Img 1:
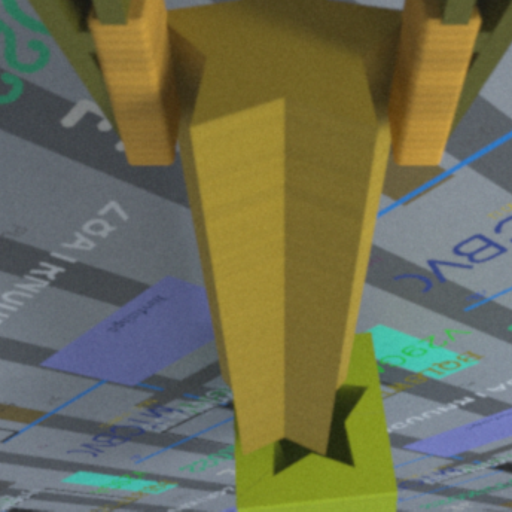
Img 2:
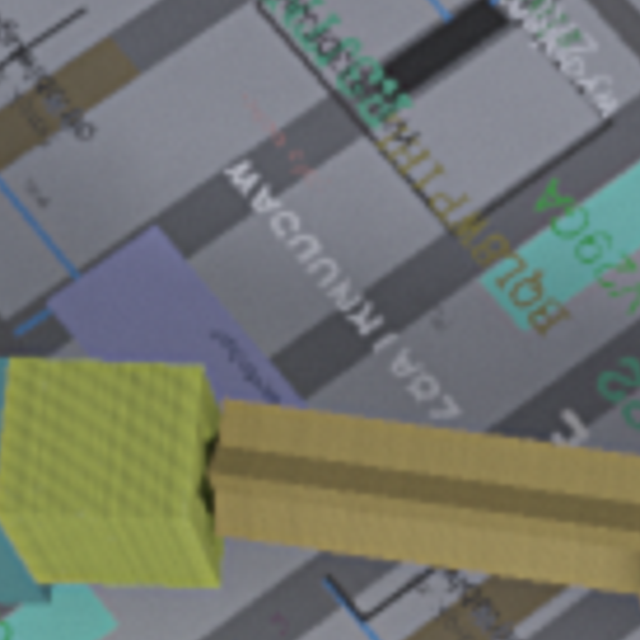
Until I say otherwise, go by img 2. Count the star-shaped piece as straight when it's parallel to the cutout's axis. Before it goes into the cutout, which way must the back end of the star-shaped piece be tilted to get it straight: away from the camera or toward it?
The back end must be tilted 3° away from the camera.

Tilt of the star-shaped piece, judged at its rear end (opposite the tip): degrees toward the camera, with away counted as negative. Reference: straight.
3°

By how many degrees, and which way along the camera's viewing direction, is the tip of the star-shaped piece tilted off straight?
3° away from the camera

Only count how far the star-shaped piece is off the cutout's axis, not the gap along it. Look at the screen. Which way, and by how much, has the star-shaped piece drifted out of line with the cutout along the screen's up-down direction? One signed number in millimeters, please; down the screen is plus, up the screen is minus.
-4 mm

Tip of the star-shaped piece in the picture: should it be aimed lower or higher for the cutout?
lower

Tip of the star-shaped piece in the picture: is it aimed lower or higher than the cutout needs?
higher

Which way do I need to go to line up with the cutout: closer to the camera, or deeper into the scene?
Closer to the camera.

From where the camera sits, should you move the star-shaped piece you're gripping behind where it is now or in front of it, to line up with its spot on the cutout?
In front

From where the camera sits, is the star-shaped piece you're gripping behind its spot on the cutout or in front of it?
Behind
